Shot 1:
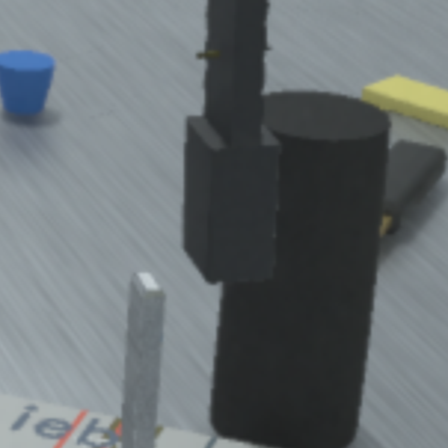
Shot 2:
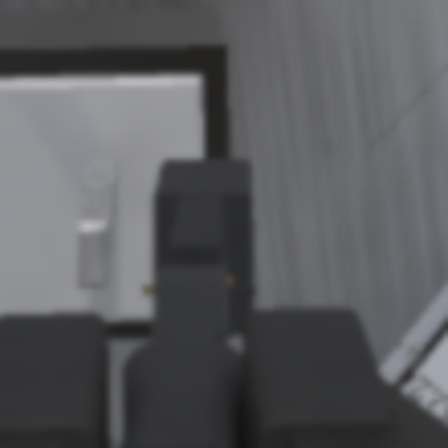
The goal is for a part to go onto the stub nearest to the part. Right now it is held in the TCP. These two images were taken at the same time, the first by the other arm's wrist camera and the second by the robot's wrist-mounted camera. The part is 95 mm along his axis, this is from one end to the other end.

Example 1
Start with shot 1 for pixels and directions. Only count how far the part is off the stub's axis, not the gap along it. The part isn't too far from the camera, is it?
Yes, it is.

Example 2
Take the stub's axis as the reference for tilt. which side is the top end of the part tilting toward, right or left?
left

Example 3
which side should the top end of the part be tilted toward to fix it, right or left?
right

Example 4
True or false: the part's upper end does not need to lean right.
false

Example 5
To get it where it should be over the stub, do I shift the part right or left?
left
